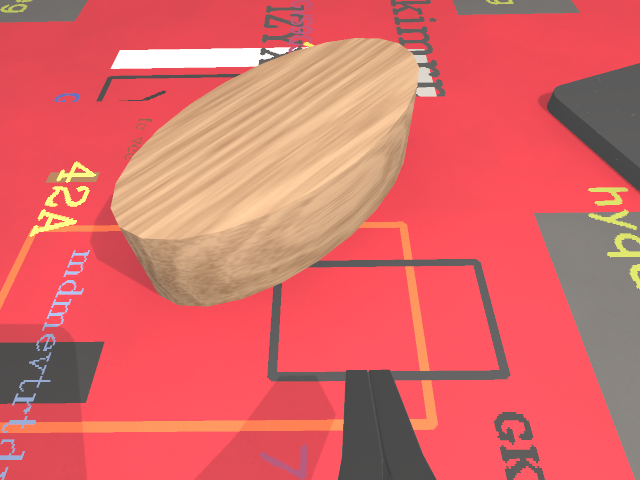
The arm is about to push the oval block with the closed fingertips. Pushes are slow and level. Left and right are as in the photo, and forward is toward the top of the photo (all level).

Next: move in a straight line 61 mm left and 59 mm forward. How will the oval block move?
It slides, and turns clockwise by about 20° (seen from above).

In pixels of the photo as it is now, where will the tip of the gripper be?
(167, 209)

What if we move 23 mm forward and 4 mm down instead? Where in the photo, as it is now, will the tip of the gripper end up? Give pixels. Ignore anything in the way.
(361, 314)

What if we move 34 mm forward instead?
(360, 273)

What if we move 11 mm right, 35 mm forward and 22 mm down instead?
(388, 308)
